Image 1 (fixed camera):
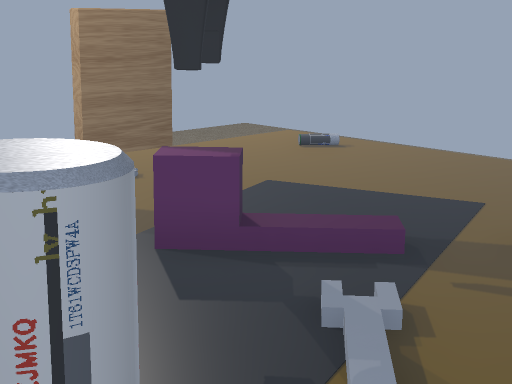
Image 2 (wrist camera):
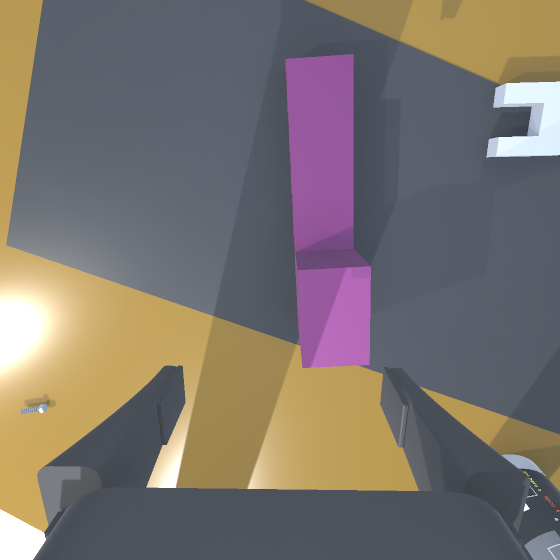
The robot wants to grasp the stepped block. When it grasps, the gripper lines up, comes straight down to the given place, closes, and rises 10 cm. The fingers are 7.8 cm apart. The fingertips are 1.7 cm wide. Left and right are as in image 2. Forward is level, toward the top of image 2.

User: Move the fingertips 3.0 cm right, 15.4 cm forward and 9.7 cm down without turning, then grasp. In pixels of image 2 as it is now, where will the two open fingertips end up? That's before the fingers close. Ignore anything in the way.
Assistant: (267, 33) and (411, 33)

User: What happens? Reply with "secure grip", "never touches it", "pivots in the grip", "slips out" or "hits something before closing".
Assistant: never touches it

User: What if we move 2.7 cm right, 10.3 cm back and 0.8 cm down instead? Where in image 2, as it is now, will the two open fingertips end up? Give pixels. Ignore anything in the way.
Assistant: (259, 555) and (415, 557)

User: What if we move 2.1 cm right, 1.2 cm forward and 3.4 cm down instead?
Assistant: (245, 321) and (408, 322)

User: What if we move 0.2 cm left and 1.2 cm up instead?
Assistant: (171, 402) and (386, 404)

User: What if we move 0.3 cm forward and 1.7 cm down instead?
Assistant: (194, 354) and (371, 356)

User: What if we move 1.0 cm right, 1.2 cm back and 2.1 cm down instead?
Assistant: (219, 381) and (388, 382)

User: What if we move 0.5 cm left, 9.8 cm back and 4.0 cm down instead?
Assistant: (208, 491) and (341, 493)

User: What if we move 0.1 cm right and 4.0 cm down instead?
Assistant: (207, 338) and (361, 340)

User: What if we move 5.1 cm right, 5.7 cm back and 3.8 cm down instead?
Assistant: (305, 436) and (449, 438)
